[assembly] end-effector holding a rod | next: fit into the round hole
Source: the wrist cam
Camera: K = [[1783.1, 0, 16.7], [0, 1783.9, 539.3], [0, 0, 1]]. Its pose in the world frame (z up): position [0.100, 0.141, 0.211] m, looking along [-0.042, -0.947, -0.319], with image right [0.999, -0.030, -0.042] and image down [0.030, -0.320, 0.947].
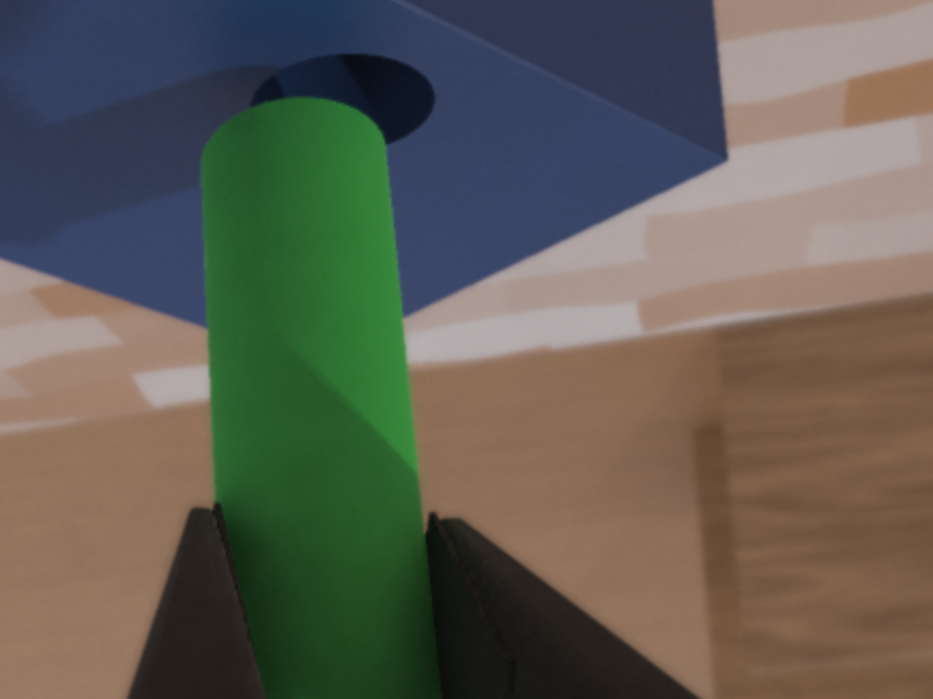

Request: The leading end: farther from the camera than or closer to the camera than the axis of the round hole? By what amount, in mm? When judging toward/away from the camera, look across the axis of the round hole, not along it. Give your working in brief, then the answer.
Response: Leading end at (292, 153), round hole at (341, 106)
Gap along the axis ≈ 6.4 mm
Pushed straight in, it lands at (291, 99)
Its miss has a component of 9.0 px closer to the camera
Scale that way ≈ 5.25 px/mm
Offset = 9.0 / 5.25 = 1.7 mm
Final answer: closer, 1.7 mm

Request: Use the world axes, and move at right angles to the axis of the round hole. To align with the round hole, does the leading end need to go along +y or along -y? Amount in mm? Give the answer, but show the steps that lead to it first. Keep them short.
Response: Move right ≈ 5.1 mm, along [0.99, 0.13, 0.00]
Move farther from the camera ≈ 1.7 mm, along [0.13, -0.99, 0.00]
y: 5.1 × 0.13 + 1.7 × -0.99 = -1.0 mm
Final answer: -y, 1.0 mm

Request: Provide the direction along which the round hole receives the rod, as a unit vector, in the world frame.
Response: [0.00, 0.00, -1.00]

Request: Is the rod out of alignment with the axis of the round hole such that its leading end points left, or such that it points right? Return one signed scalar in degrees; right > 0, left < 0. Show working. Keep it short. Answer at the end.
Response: Leading end at (292, 153)
50 mm back along its center line: (322, 586)
If it were straight, that would be at (296, 618)
The difference has a component of 27.7 px right
At about 10.98 px/mm, that's 27.7 / 10.98 = 2.5 mm
Its rear end leans asin(2.5 / 50) = 3° that way, so its leading end points left
Final answer: -3

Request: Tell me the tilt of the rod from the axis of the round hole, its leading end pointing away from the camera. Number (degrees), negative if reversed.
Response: 9

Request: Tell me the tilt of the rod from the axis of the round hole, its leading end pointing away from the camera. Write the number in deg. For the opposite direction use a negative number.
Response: 9

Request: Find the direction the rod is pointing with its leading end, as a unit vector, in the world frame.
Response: [-0.03, -0.16, -0.99]

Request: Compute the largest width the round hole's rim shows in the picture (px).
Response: 185 px

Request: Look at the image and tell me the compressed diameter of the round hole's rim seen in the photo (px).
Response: 99 px

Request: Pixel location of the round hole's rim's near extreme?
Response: (342, 53)

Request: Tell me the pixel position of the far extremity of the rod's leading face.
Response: (294, 205)

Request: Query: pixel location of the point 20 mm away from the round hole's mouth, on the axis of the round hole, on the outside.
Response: (344, 277)

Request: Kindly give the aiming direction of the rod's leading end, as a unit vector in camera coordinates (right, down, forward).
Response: [0.02, -0.88, 0.47]

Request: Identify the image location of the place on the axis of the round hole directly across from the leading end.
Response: (342, 159)
